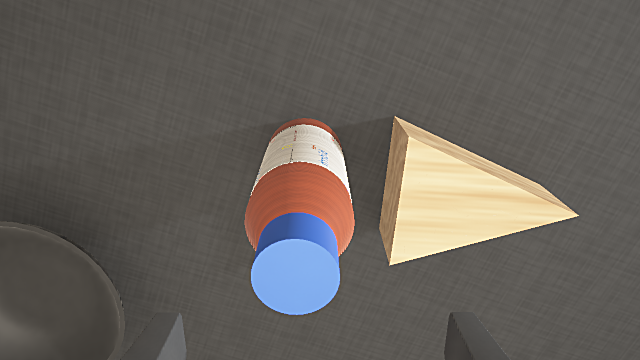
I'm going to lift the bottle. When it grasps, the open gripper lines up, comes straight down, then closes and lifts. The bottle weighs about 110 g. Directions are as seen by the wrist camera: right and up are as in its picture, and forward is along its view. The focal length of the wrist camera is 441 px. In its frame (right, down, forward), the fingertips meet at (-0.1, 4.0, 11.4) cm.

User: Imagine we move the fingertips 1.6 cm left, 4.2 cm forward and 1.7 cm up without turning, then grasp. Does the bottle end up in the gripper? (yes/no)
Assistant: yes

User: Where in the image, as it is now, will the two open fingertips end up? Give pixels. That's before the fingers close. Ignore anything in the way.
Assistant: (177, 243) and (368, 243)

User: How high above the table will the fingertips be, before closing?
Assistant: 10.4 cm
